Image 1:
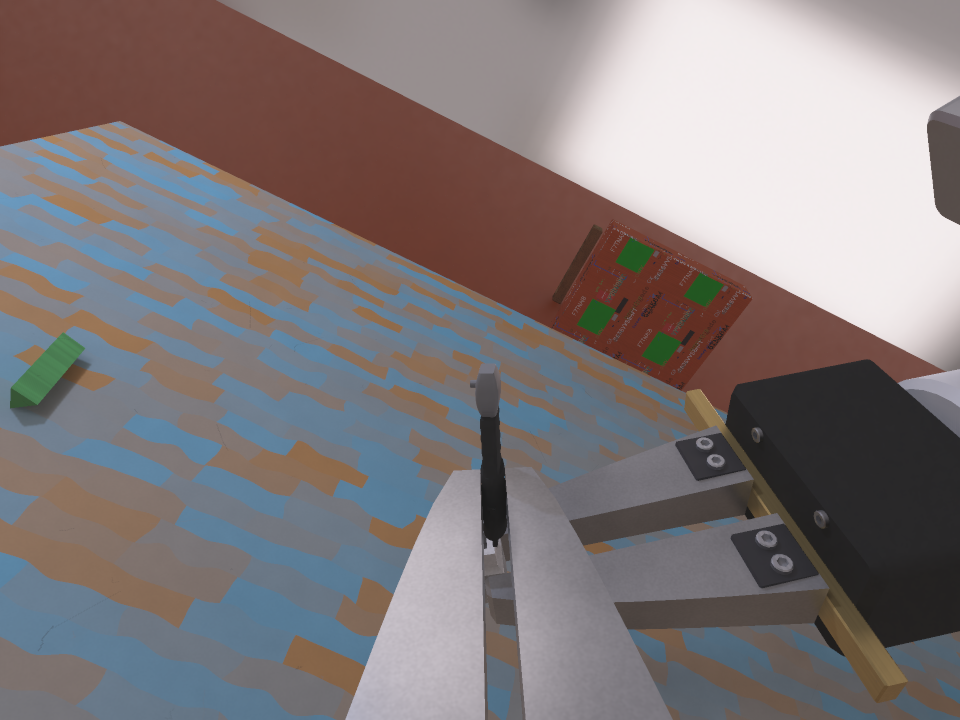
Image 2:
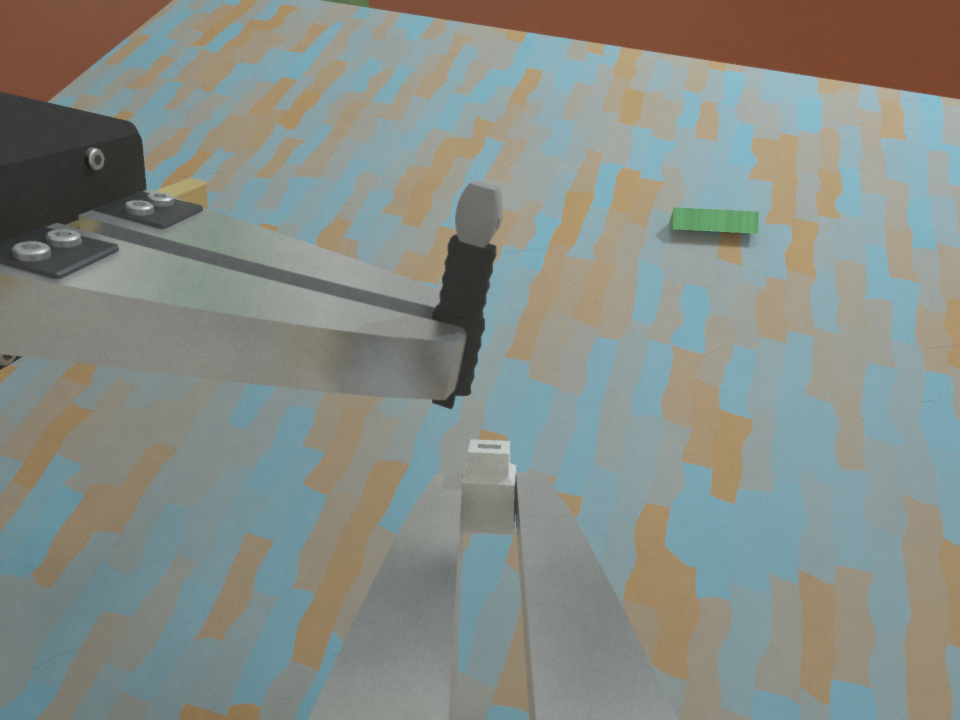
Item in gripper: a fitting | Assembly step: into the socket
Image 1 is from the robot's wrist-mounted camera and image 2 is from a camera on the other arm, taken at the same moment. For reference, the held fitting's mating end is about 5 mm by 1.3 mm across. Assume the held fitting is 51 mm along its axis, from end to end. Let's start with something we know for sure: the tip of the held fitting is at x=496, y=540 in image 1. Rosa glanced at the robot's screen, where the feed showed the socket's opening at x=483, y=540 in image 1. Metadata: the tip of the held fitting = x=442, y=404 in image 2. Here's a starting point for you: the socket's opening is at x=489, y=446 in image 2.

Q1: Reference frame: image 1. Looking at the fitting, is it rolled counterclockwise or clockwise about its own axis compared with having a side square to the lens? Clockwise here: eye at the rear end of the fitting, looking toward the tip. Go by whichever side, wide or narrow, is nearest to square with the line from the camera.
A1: Clockwise
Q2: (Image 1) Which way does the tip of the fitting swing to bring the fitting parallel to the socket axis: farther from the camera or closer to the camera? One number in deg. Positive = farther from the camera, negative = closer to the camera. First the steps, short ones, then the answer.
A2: Tip at x=496, y=540
50 mm back along its center line: x=487, y=373
If it were straight, that would be at x=464, y=402
The difference has a component of 28.0 px farther from the camera
At about 2.89 px/mm, that's 28.0 / 2.89 = 9.7 mm
Its rear end leans asin(9.7 / 50) = 11° that way, so its tip points closer to the camera
Answer: 11
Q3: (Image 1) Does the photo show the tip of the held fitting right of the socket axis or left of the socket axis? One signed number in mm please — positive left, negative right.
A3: -3.5
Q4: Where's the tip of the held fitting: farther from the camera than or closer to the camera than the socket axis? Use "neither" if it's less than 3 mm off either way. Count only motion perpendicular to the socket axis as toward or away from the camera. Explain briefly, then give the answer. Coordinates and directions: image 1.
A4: Image 1: tip at x=496, y=540, socket at x=483, y=540
Image 2: tip at x=442, y=404, socket at x=489, y=446
Let g be the gap along the axis, d the offset away from image 1's camera, and s the offset to the right in image 1
s ≈ 3.5 mm
In image 1 it looks -0.9 mm out along the axis: 0.59 g + 0.81 d - 0.01 s = -0.9
In image 2 it looks 9.5 mm out along the axis: 0.86 g + 0.02 d - 0.51 s = 9.5
Solving: g = 13.4 mm, d = -10.8 mm
Answer: Closer
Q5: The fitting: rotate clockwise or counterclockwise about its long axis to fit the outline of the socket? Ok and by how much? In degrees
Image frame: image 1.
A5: Counterclockwise, 10°
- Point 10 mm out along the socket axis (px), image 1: x=477, y=519
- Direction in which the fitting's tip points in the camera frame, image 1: [0.05, 0.90, 0.43]
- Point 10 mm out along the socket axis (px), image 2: x=489, y=410
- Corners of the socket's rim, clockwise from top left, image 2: x=478, y=443, x=501, y=444, x=500, y=449, x=477, y=448
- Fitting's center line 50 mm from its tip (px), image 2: x=483, y=191
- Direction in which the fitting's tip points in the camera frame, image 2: [-0.19, 0.85, 0.50]
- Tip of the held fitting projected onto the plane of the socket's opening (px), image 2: x=444, y=454
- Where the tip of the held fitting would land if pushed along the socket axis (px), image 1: x=502, y=569
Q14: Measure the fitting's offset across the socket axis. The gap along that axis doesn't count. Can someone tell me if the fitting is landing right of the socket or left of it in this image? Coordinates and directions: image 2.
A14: It's landing left of it.
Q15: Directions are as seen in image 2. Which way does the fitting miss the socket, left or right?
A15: left
